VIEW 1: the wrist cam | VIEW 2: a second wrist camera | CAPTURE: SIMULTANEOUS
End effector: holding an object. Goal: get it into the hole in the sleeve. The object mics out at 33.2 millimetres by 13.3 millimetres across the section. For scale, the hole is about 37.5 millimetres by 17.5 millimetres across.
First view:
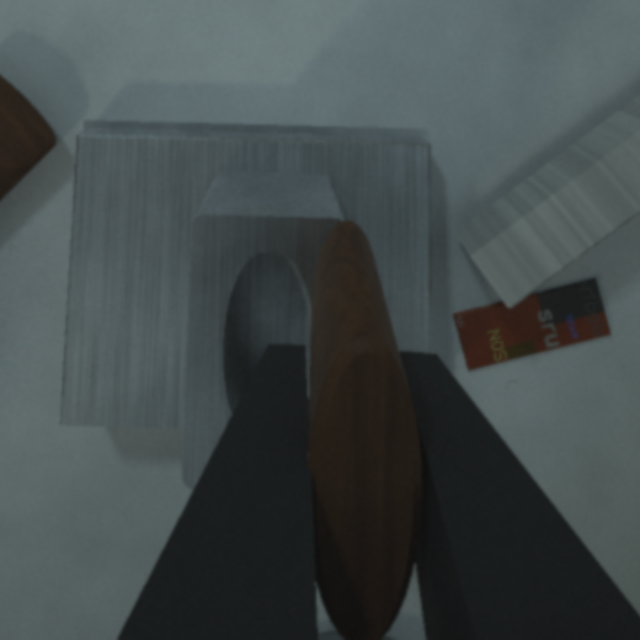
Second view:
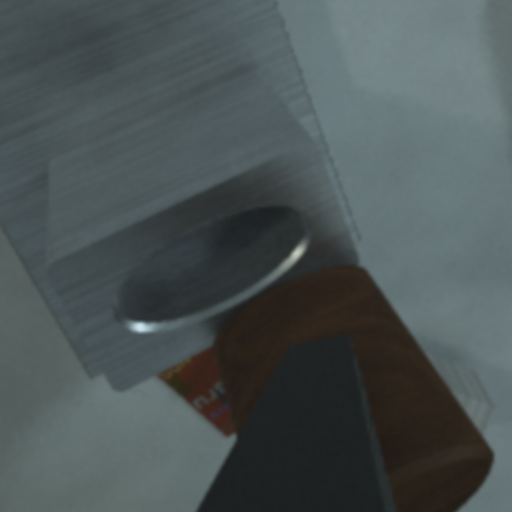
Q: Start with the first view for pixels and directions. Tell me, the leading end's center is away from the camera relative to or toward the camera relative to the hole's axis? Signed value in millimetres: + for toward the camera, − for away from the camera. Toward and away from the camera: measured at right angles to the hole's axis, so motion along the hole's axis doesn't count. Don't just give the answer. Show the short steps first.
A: The first view: leading end at [345, 305], hole at [266, 350]
The second view: leading end at [291, 308], hole at [215, 267]
Let g be the gap along the axis, d the offset away from the first view's camera, and s the offset to the right in the first view
s ≈ 16.5 mm
In the first view it looks -8.5 mm out along the axis: 0.44 g + 0.89 d - 0.12 s = -8.5
In the second view it looks 12.8 mm out along the axis: 0.58 g + 0.15 d + 0.8 s = 12.8
Solving: g = 1.4 mm, d = -8.0 mm
So: 8.0
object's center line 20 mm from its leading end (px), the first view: [350, 358]
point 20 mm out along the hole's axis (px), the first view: [262, 413]
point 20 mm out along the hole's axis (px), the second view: [239, 337]
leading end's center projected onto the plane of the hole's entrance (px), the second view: [289, 303]
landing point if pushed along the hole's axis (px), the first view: [344, 301]

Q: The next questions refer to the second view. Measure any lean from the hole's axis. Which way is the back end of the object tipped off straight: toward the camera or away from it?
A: The back end is tipped toward the camera.

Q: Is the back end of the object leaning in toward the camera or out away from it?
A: toward
